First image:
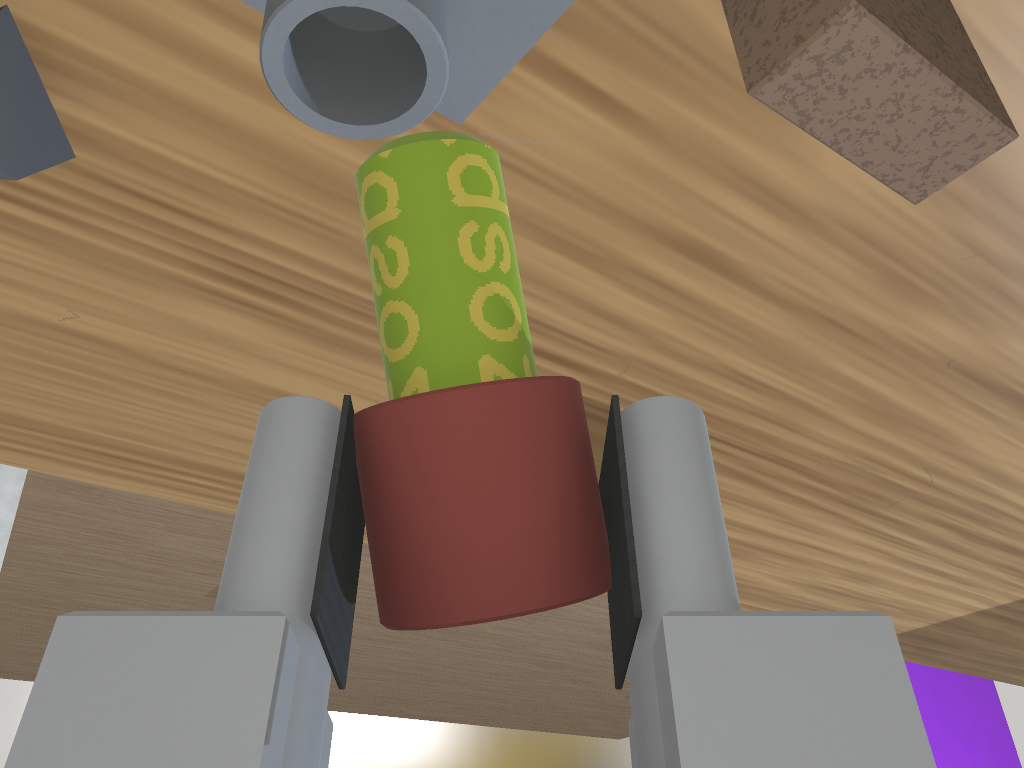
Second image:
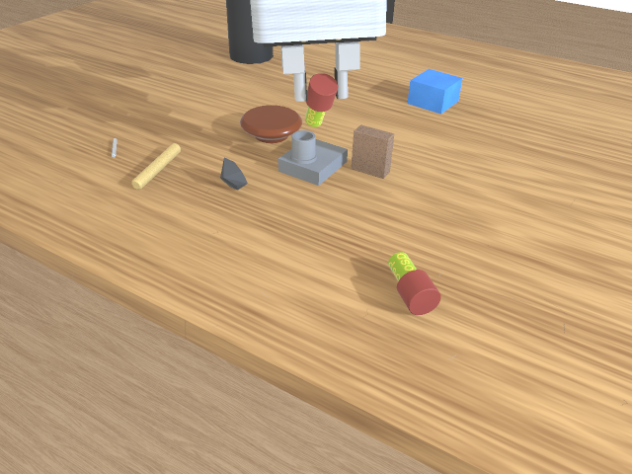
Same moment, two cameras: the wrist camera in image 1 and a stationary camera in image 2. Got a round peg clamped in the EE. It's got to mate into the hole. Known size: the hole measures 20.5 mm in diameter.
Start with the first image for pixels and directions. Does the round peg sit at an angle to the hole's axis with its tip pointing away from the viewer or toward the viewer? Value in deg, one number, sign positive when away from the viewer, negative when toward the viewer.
-23
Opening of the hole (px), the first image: (355, 70)
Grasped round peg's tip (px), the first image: (425, 156)
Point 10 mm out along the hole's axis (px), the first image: (352, 117)
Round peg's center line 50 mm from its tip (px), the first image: (486, 529)
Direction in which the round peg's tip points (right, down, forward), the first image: [-0.17, -0.98, 0.12]
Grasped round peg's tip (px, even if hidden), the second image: (313, 121)
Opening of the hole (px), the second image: (303, 135)
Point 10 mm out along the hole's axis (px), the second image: (304, 127)
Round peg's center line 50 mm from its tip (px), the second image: (322, 90)
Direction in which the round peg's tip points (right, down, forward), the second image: [-0.19, 0.47, 0.86]
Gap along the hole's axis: 17.7 mm
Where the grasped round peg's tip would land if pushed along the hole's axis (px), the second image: (312, 135)
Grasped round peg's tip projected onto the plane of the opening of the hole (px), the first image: (425, 69)

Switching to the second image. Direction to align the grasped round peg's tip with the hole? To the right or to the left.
Left
